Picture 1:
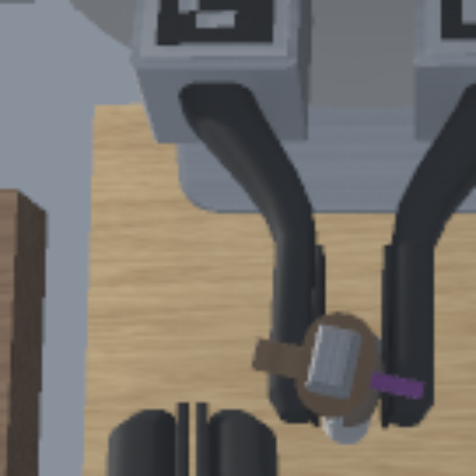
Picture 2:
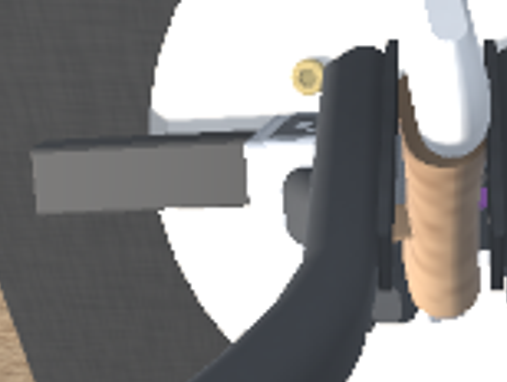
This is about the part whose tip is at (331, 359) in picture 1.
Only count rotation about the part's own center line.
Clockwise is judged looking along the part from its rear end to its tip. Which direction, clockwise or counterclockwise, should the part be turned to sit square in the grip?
clockwise
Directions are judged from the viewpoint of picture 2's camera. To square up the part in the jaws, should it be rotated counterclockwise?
no
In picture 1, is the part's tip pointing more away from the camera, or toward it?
toward
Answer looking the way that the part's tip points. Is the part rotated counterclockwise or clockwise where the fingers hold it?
counterclockwise
